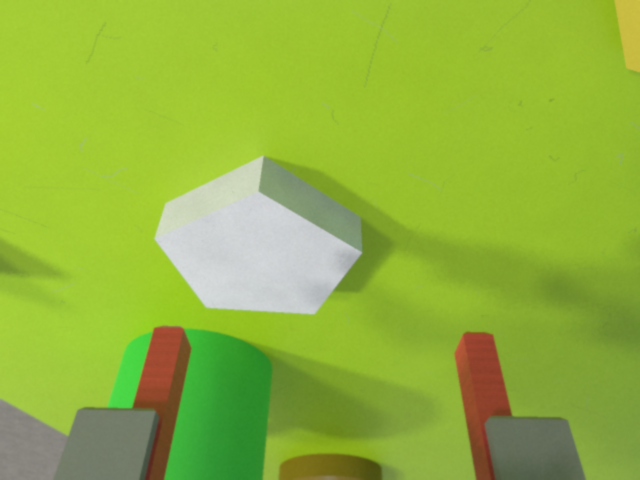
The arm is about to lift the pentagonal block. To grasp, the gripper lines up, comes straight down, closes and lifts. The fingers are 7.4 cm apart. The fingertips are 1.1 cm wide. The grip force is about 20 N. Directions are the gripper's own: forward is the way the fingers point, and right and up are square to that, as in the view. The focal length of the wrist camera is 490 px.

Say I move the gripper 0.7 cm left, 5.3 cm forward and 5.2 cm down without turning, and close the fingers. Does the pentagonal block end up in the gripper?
No.

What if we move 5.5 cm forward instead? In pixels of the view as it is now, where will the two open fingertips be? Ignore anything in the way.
(219, 192) and (431, 196)

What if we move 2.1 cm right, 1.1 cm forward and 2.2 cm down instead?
(272, 339) and (501, 344)

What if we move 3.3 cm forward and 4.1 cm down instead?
(227, 310) and (419, 314)

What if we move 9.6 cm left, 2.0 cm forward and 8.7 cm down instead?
(19, 387) and (187, 391)

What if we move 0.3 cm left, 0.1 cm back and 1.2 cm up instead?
(168, 314) and (458, 320)

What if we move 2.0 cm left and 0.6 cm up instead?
(111, 321) and (387, 327)

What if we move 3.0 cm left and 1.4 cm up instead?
(59, 302) and (350, 308)
